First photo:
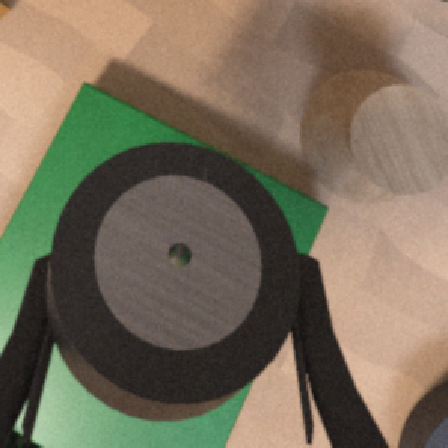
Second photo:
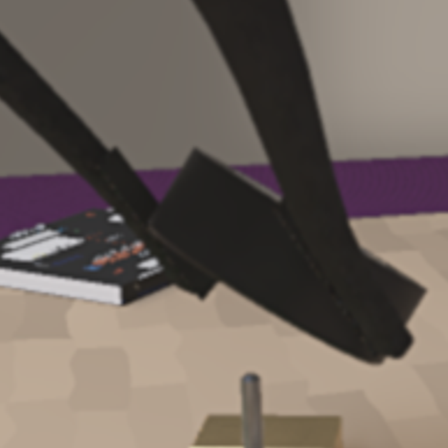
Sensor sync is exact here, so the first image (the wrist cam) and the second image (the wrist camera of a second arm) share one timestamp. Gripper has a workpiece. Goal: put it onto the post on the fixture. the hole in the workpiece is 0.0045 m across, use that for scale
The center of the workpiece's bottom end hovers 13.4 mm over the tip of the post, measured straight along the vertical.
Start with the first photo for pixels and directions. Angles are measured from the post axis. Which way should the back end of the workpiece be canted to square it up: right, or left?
It should be canted left.
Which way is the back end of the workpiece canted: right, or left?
It's canted right.
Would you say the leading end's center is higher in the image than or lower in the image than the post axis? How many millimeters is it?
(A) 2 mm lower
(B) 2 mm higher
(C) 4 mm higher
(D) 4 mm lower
C
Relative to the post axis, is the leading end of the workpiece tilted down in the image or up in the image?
down
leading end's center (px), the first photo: (164, 283)
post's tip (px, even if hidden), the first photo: (168, 288)
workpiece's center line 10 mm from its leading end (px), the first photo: (174, 266)
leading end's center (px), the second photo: (265, 296)
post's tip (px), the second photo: (250, 373)
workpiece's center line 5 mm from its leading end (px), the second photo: (280, 272)
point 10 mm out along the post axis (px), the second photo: (248, 320)
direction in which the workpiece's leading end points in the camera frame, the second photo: [-0.52, 0.85, 0.07]
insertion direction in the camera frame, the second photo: [0.01, 0.95, 0.32]
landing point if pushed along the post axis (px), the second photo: (268, 367)
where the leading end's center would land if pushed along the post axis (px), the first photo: (168, 268)
